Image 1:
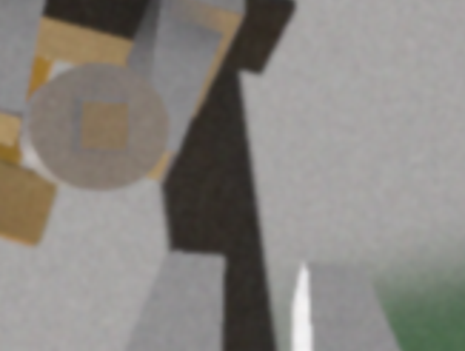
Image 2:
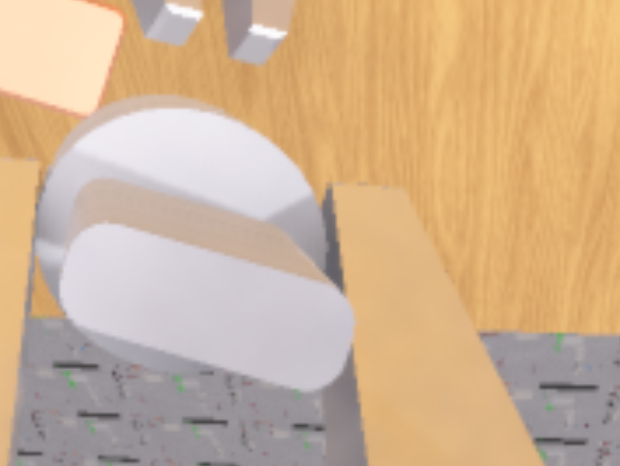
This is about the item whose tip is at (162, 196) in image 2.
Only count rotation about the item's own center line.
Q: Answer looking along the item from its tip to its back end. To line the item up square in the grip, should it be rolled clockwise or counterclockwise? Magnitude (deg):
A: Clockwise, 12°

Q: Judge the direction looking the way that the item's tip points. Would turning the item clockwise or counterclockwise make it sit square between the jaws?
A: Counterclockwise

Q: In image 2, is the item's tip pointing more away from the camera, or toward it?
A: Away

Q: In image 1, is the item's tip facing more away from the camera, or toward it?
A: Toward

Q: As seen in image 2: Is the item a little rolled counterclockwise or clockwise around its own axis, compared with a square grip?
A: Clockwise

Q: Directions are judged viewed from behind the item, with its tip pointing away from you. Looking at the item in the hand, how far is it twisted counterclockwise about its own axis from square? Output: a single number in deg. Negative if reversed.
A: -12
